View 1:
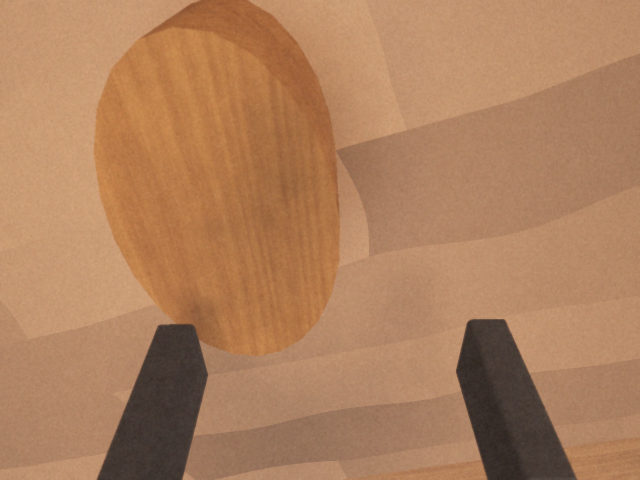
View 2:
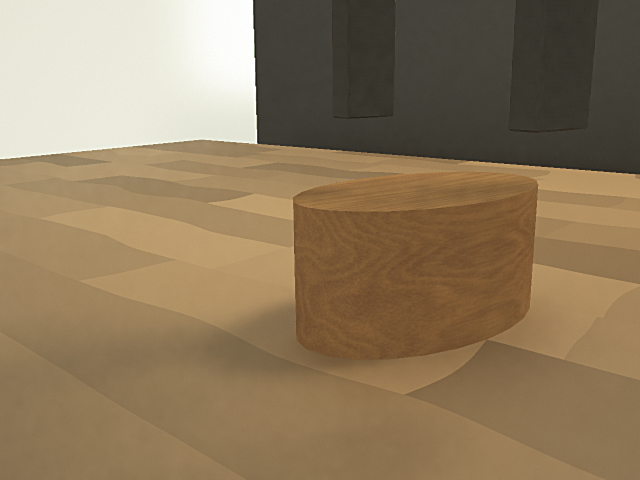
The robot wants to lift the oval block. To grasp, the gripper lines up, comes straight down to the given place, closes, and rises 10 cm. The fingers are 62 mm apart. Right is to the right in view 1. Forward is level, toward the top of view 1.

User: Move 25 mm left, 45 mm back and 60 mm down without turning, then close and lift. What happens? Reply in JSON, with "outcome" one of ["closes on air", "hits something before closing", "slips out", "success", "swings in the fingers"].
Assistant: {"outcome": "closes on air"}

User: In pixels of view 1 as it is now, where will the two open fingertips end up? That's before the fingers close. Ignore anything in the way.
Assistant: [189, 308] and [342, 305]

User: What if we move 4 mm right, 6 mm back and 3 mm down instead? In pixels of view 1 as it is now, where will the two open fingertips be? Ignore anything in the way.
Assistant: [222, 358] and [467, 354]

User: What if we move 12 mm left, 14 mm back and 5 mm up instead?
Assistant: [158, 405] and [406, 401]
